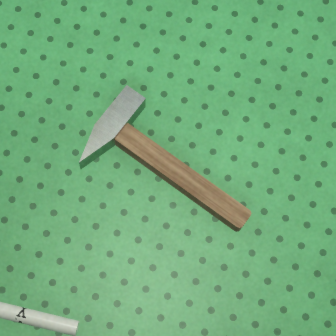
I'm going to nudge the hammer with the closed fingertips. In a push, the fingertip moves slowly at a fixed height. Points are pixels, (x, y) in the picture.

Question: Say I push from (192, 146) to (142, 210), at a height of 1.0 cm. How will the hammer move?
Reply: It slides, and turns clockwise by about 40° (seen from above).
